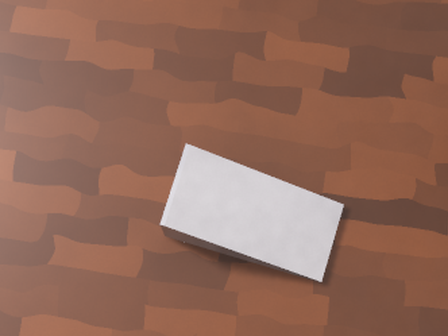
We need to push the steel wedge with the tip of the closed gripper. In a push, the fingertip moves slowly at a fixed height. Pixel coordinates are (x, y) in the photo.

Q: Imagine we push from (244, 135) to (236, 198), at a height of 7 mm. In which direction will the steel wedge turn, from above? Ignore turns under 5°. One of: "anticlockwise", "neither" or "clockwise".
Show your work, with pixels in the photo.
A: In the photo, it goes mostly down.
The center of mass is at (233, 210).
The push's line passes through the center of mass.
Pushing down, through the center of mass, slides it with almost no turn.
Answer: neither
